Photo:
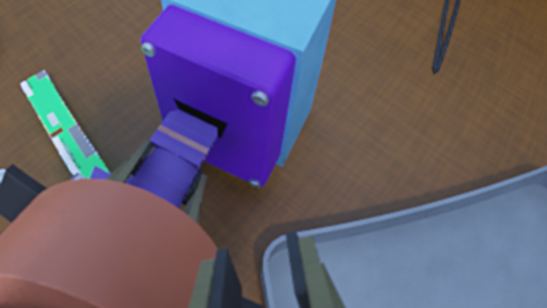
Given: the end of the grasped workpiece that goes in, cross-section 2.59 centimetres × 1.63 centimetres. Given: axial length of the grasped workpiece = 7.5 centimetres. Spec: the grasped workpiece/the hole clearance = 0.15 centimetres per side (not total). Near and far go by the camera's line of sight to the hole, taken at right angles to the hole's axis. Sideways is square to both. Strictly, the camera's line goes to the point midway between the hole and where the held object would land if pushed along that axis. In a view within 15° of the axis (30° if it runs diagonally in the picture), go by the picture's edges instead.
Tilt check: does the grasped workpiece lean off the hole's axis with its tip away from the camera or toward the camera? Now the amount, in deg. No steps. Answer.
toward, 1°
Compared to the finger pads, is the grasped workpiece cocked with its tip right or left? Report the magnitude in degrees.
right, 4°
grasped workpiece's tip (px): (198, 125)
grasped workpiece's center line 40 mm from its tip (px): (153, 193)
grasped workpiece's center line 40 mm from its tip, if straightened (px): (154, 193)
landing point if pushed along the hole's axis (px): (201, 121)
